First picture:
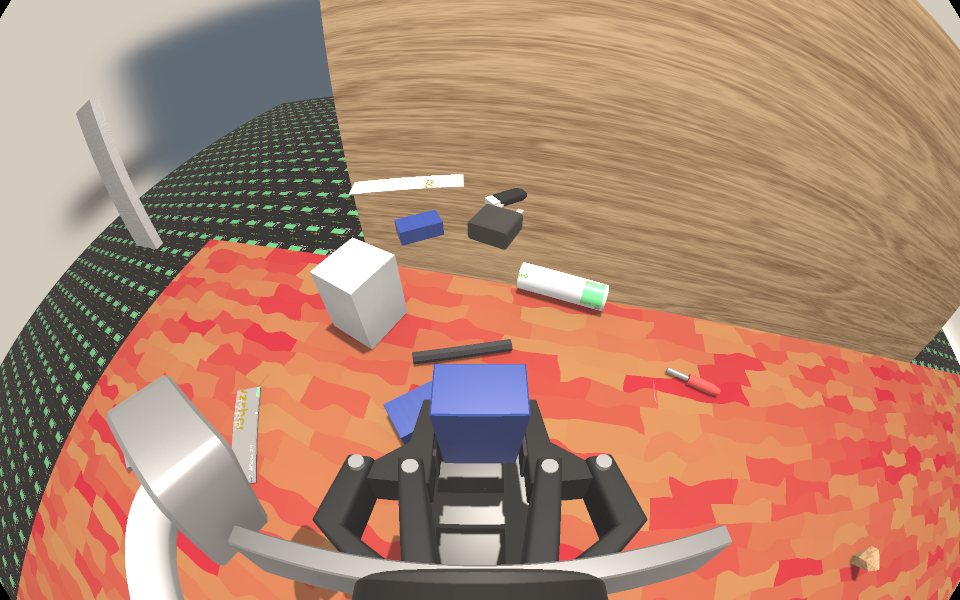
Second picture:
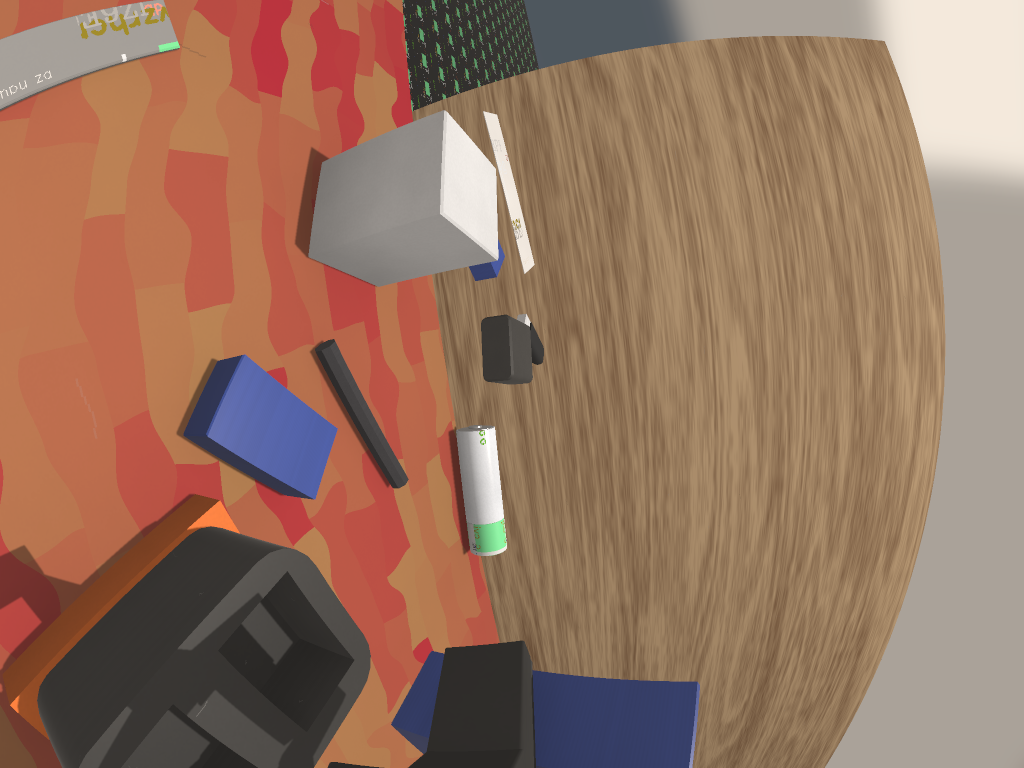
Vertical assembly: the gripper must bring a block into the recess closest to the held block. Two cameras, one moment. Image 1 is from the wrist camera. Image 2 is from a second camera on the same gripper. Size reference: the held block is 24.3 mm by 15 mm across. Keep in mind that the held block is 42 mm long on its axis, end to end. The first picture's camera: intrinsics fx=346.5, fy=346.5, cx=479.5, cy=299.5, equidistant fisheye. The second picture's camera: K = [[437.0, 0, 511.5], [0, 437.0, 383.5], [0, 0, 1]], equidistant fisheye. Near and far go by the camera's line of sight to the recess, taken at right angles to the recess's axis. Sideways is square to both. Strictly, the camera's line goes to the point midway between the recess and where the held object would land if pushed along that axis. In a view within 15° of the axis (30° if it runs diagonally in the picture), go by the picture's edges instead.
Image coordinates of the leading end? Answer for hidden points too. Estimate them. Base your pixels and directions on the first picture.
(480, 444)
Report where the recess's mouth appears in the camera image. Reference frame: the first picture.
(470, 468)
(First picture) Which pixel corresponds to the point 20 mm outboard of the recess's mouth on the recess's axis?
(468, 455)
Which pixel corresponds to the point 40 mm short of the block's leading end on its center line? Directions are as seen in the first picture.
(480, 392)
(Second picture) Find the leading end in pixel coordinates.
(436, 717)
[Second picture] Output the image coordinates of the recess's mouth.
(295, 658)
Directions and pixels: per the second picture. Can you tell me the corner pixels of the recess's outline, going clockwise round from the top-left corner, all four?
(287, 570), (354, 660), (306, 732), (218, 650)
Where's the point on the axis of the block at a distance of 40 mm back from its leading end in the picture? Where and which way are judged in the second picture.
(674, 754)
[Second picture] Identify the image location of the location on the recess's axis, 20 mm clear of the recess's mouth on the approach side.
(367, 688)
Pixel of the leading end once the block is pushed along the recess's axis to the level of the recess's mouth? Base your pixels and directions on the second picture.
(306, 668)
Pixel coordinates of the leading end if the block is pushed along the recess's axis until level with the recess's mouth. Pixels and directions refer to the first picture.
(480, 467)
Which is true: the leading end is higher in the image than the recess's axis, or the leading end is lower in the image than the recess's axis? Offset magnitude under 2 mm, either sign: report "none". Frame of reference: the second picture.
none
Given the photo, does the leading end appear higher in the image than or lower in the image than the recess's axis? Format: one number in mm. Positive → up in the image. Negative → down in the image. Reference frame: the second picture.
-1.0
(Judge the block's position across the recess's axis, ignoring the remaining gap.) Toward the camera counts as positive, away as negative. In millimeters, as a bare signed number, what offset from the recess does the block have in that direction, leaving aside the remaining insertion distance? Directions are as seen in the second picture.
-4.3
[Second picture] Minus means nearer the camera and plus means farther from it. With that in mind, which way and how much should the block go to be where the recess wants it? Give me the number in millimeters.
-4.3 mm
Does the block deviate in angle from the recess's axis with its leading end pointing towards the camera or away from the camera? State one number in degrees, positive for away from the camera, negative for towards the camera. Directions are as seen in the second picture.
0
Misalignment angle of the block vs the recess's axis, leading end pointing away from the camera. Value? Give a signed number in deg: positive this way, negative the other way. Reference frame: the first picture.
0
